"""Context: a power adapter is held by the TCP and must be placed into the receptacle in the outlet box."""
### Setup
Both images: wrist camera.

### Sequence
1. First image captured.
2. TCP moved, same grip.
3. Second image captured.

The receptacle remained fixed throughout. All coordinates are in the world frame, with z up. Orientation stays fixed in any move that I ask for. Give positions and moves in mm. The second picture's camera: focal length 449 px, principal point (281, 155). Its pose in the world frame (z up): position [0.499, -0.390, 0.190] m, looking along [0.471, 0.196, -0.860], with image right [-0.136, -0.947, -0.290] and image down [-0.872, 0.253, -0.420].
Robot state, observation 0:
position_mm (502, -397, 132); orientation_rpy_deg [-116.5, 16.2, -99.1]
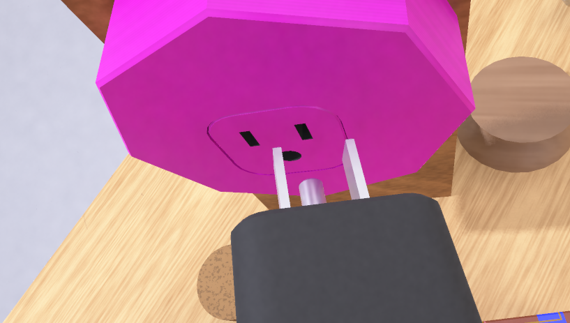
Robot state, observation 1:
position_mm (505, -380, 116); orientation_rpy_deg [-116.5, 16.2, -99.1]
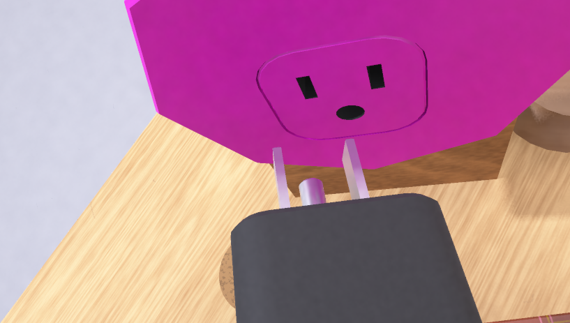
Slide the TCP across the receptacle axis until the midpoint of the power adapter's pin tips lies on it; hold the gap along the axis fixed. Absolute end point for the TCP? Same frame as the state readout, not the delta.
(504, -387, 118)
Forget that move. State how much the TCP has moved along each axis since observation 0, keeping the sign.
(3, 17, -16)
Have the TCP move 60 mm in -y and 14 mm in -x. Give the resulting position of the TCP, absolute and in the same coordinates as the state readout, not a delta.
(491, -440, 116)
